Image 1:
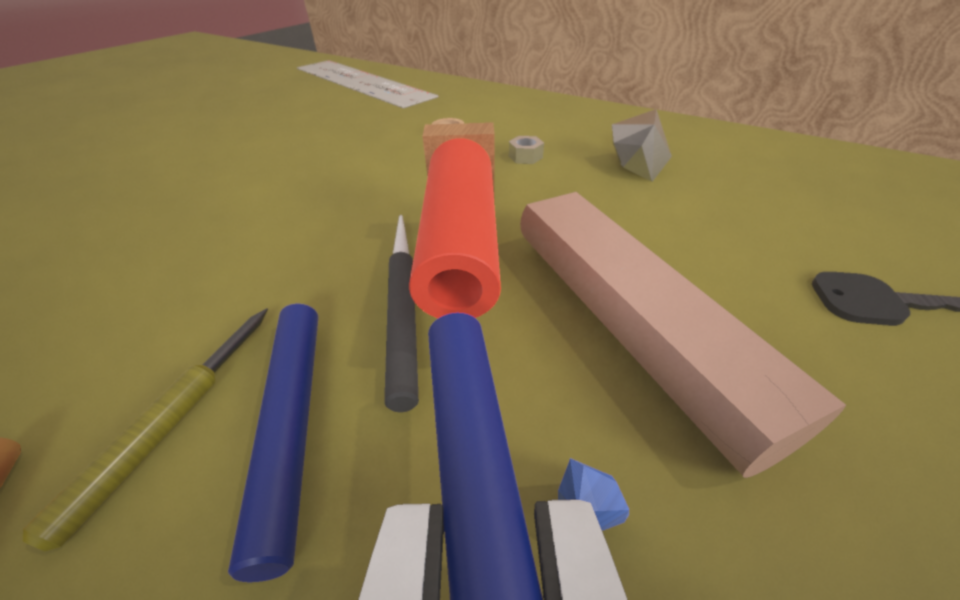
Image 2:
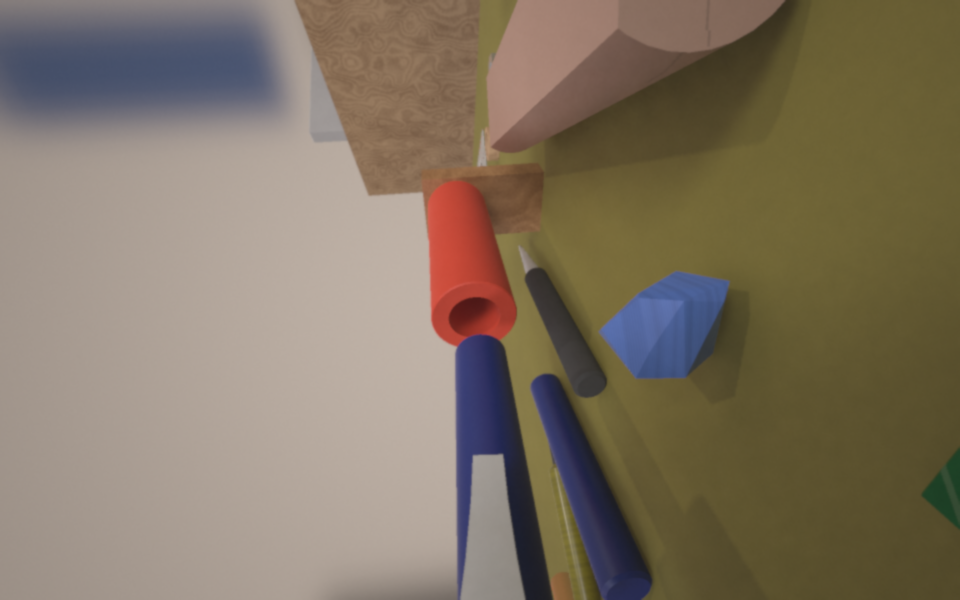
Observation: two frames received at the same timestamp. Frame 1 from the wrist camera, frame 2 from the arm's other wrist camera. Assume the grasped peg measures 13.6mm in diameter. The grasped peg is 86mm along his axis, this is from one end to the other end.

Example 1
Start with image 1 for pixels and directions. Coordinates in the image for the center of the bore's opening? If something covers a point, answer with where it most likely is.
(455, 290)

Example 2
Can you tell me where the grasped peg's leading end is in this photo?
(454, 330)

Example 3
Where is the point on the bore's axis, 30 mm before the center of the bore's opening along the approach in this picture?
(451, 377)

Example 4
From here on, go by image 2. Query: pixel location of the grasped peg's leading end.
(480, 353)

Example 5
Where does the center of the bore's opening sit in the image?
(474, 317)

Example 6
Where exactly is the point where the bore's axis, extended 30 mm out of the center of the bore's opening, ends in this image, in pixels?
(487, 396)

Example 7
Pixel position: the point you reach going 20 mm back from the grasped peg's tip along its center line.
(485, 406)

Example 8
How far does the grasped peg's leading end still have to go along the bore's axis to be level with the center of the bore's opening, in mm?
15.3 mm

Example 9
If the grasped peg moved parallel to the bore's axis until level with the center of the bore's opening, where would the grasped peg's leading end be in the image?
(474, 317)

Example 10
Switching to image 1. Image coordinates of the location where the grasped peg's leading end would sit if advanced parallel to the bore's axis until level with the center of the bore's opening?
(456, 290)

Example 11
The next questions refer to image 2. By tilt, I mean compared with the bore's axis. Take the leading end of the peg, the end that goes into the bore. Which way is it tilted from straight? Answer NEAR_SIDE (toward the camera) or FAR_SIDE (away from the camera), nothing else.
FAR_SIDE

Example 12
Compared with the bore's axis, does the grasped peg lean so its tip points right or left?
right

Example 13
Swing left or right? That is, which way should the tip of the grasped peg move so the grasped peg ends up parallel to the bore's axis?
left
